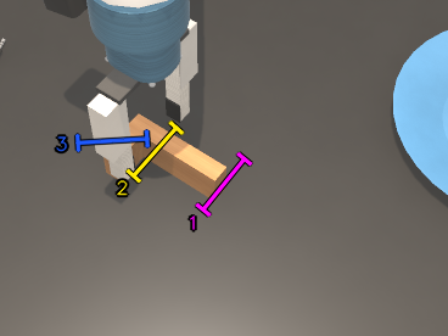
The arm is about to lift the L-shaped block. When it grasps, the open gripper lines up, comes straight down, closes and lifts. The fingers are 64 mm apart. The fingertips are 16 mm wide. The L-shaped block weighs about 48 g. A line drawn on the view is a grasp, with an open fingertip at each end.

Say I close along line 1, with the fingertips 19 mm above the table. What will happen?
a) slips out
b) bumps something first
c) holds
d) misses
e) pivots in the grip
c
